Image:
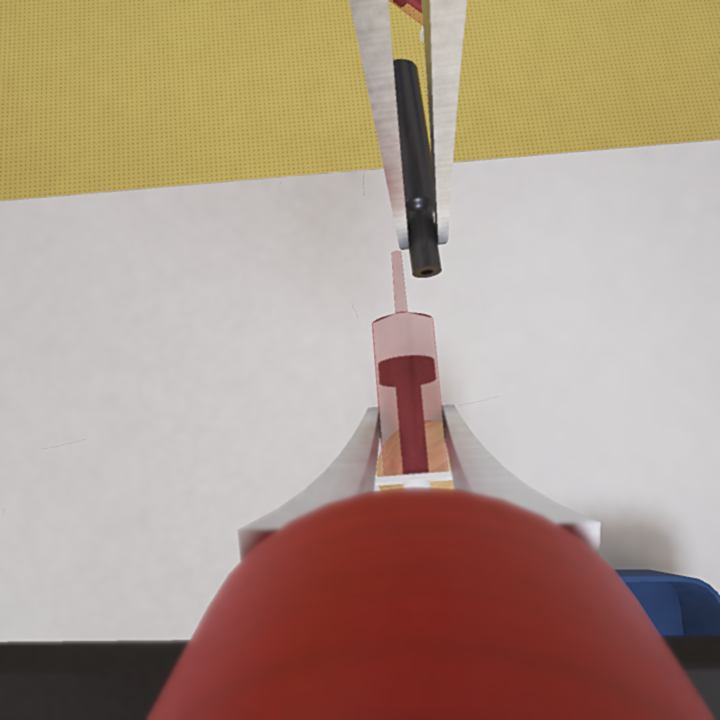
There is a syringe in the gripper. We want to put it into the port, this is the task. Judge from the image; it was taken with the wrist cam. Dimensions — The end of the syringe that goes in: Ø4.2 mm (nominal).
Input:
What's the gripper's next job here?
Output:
Tilt the syringe's tail end 2.5° right, pivoting on its tip. Shift the syringe 9.3 mm right and 21.3 mm away from the camera. Then slide it straight in.
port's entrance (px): (427, 272)
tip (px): (396, 252)
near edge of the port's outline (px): (426, 269)
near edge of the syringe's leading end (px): (395, 250)
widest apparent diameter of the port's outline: 13 px
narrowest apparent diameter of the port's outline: 5 px
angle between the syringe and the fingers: 65.5°
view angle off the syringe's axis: 66.5°
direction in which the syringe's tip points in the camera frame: [-0.07, -0.97, 0.23]
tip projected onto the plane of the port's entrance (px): (396, 252)
